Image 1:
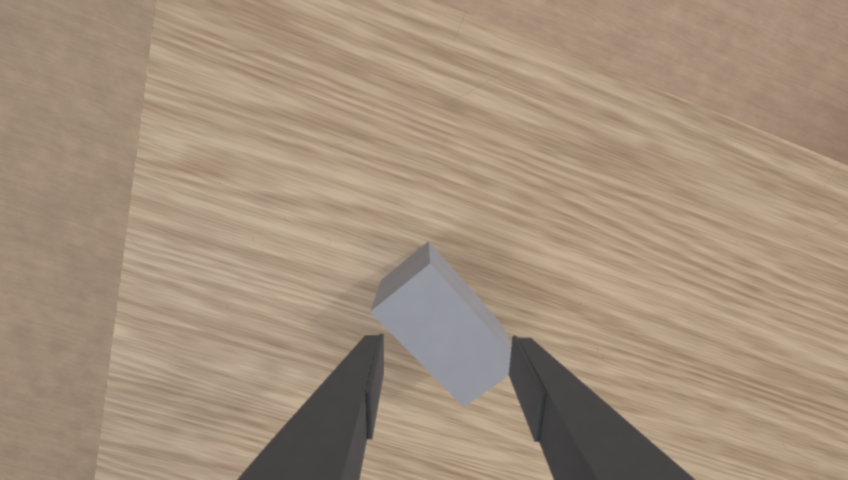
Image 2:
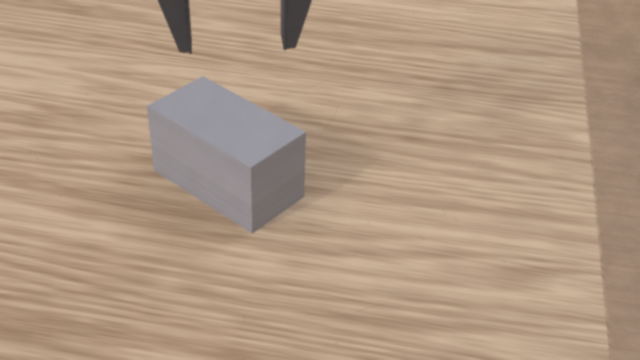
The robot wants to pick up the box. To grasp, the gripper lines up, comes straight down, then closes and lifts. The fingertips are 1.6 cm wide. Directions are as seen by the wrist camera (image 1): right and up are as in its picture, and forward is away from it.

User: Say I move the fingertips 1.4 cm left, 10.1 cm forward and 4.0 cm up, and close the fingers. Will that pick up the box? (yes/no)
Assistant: no
